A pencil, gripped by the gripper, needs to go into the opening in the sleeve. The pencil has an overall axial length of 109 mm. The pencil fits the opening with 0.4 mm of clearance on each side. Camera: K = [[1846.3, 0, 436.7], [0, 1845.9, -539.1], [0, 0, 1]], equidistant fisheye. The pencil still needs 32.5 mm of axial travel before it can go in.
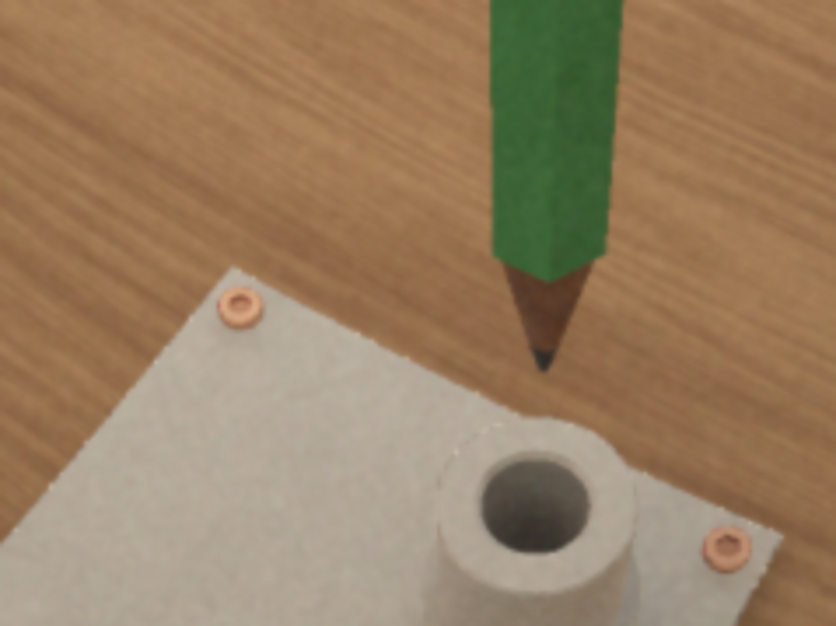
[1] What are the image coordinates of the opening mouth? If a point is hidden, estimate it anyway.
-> (535, 503)
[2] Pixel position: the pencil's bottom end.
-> (543, 367)
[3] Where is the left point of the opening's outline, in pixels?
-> (480, 501)
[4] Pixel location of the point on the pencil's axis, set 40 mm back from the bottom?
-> (552, 102)
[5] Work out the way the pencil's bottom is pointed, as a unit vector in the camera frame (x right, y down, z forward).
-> [0.02, 0.86, 0.51]
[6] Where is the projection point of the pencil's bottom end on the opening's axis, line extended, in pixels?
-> (543, 369)
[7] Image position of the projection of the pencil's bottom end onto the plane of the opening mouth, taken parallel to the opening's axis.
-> (535, 502)
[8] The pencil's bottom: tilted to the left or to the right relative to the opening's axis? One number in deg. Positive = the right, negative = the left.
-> 1
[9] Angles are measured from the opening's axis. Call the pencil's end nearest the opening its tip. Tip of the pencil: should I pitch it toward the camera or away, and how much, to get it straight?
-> Away, 3°
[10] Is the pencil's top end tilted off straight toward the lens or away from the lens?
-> Away from the lens, 3 degrees.
